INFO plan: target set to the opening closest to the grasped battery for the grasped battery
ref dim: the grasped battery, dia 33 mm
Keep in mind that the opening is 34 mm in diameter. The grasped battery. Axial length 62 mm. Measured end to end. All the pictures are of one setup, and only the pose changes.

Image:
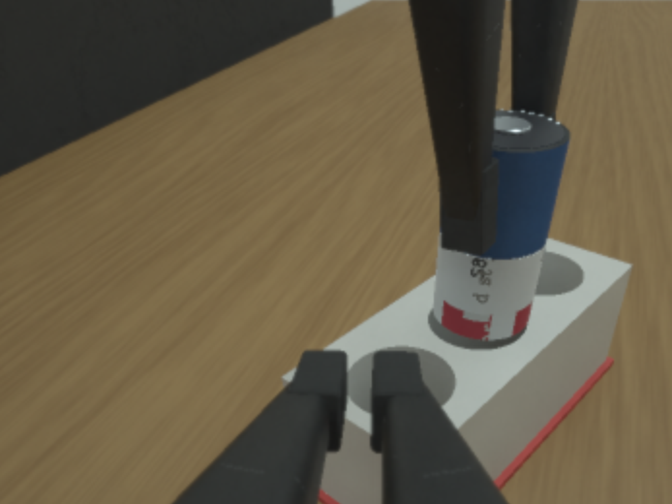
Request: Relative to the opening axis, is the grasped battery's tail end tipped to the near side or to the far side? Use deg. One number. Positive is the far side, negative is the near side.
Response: -1
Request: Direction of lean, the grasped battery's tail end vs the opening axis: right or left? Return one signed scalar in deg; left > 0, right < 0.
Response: -3

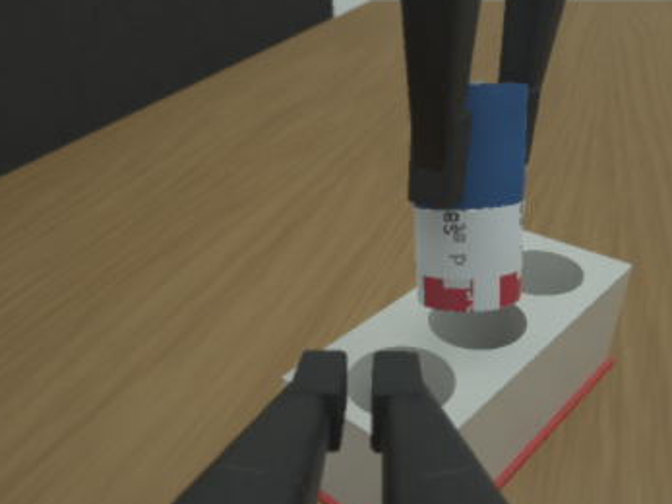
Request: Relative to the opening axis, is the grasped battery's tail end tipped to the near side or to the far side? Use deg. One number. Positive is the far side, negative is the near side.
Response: +17
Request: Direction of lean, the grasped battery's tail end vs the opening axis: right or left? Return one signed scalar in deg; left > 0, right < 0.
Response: +4
